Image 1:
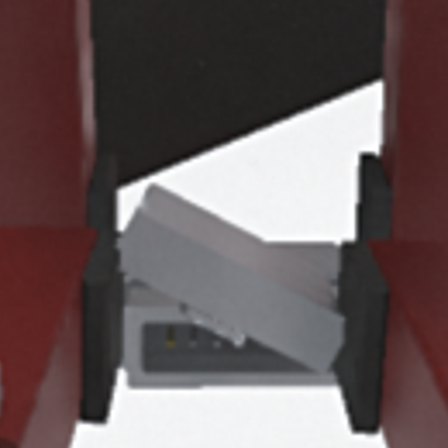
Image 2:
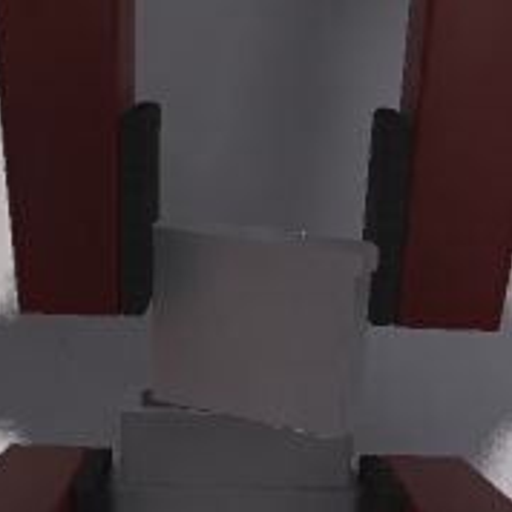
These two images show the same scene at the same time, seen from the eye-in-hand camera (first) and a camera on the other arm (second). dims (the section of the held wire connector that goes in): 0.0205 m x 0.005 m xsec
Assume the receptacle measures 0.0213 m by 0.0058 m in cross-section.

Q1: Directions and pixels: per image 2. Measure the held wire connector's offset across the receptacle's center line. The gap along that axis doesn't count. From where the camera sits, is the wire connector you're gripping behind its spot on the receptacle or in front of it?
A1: In front
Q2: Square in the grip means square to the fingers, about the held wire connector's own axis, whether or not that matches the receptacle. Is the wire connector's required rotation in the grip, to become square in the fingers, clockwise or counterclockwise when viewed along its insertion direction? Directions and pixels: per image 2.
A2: Counterclockwise
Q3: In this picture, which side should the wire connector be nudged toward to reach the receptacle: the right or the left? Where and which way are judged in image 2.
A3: It should be nudged toward the left.
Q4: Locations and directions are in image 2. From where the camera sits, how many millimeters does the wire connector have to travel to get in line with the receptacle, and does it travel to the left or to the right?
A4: 1.6 mm, to the left
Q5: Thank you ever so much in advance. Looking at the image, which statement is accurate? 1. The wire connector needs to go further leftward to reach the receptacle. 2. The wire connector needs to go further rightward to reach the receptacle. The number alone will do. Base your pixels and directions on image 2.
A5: 1
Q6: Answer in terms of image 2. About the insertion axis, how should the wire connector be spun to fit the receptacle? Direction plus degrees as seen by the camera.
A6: CCW 28°
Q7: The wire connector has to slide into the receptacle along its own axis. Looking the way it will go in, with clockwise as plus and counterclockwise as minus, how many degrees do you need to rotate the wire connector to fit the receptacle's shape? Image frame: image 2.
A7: -28°
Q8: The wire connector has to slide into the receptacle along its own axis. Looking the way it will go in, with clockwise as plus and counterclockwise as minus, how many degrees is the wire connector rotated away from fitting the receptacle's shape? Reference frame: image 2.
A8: +28°
